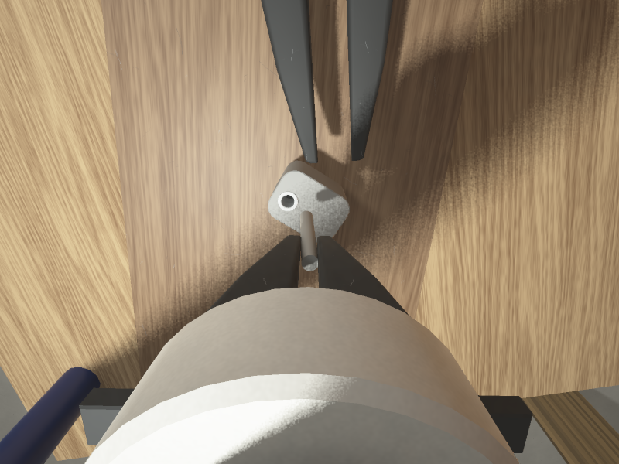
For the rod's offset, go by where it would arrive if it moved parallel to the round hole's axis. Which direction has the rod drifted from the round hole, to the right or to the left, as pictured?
It has drifted to the right.
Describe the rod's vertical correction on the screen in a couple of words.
Move it up
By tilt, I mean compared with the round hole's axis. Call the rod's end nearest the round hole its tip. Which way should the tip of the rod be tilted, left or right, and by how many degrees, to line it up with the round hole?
Right, 2 degrees
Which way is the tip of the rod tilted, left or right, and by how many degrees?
Left, 2 degrees
